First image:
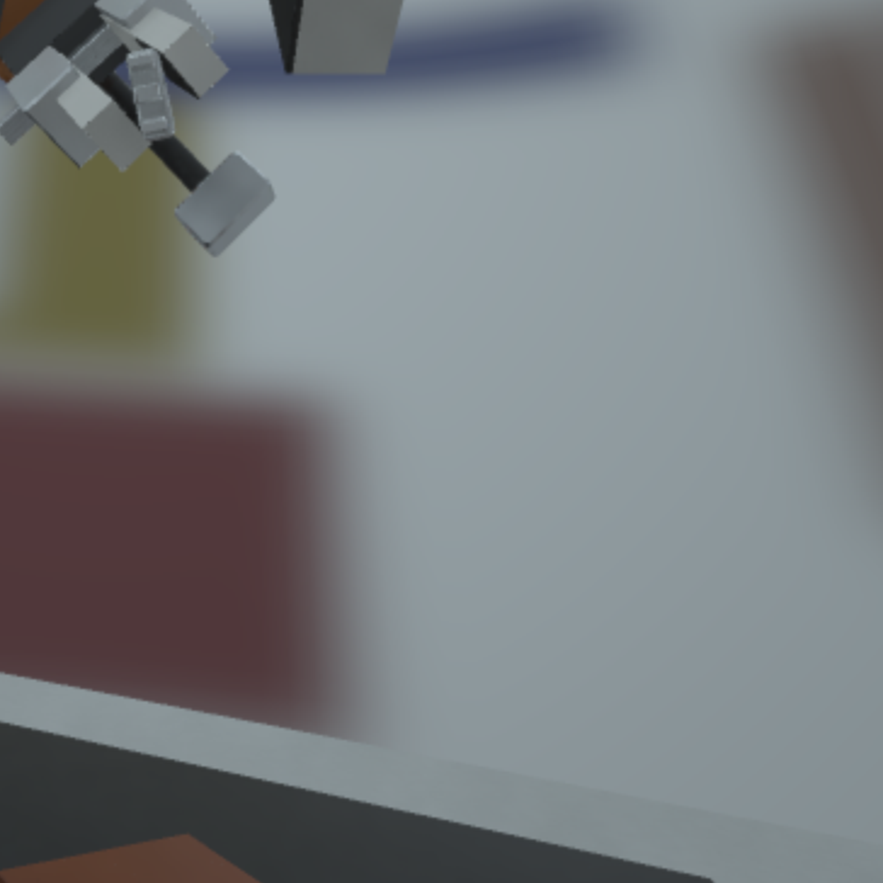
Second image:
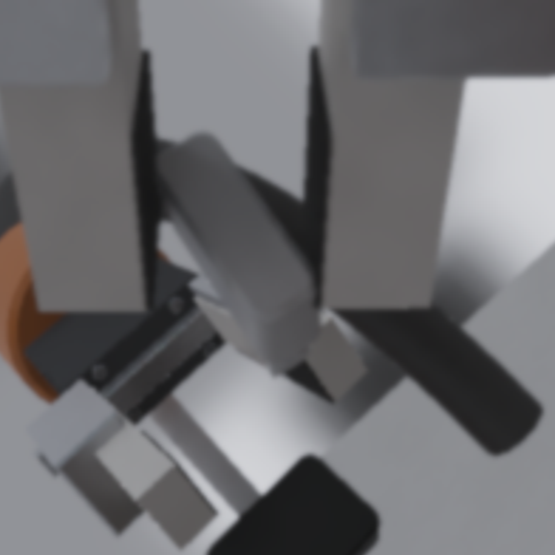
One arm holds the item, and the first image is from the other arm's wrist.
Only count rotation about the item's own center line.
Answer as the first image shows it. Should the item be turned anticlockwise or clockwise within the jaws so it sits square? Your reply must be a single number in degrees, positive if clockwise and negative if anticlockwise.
-32
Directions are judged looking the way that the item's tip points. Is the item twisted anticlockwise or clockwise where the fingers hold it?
Anticlockwise
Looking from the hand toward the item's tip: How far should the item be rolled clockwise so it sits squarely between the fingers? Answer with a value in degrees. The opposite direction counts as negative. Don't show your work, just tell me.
32
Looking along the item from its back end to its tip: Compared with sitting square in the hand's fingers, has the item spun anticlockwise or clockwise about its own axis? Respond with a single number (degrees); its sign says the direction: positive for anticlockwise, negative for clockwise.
32
